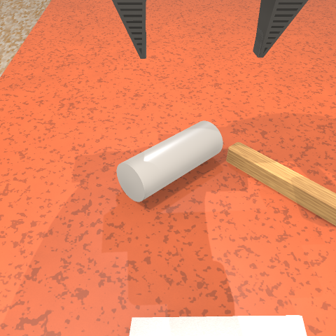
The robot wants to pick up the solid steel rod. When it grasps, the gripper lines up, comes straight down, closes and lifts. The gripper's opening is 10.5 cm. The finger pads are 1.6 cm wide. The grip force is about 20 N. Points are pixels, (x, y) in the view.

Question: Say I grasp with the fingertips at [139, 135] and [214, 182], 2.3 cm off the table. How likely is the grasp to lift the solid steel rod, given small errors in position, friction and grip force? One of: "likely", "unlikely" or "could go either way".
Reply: could go either way
